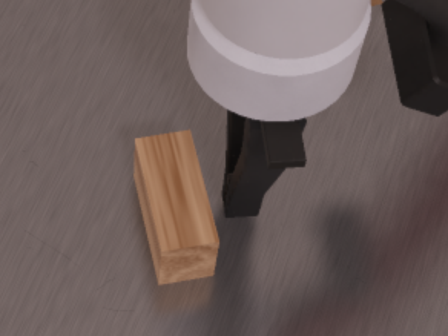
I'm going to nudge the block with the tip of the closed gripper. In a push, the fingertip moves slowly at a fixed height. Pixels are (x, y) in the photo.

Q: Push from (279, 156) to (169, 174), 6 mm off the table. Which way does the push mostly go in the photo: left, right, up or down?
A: left

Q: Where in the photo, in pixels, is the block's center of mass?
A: (174, 207)

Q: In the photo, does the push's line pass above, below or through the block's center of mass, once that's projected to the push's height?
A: Above it

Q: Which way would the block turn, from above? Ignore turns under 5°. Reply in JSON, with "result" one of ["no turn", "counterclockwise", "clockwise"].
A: {"result": "counterclockwise"}
